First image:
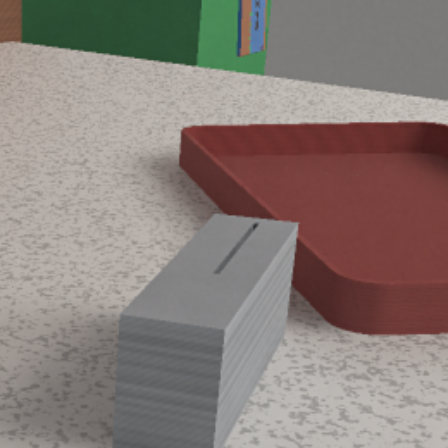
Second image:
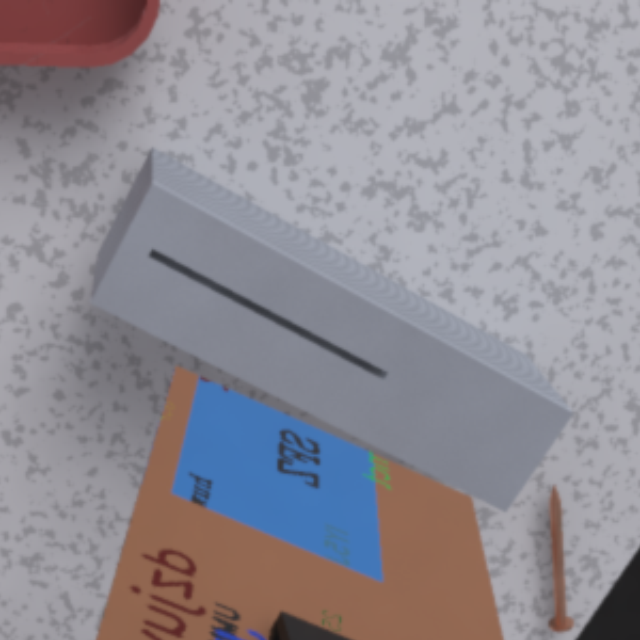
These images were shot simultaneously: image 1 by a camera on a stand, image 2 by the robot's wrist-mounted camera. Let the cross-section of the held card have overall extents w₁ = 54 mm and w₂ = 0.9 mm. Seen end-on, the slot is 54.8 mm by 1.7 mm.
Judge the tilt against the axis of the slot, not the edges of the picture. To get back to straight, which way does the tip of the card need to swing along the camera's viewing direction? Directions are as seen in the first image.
Away from the camera
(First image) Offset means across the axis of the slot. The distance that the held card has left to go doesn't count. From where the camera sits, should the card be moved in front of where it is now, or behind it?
behind
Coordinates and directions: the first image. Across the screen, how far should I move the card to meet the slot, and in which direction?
1 mm to the right
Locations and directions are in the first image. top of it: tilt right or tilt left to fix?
right
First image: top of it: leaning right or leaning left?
left
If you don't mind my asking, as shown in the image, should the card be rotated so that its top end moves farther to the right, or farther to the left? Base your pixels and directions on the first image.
Its top end should move 3.8° farther to the right.
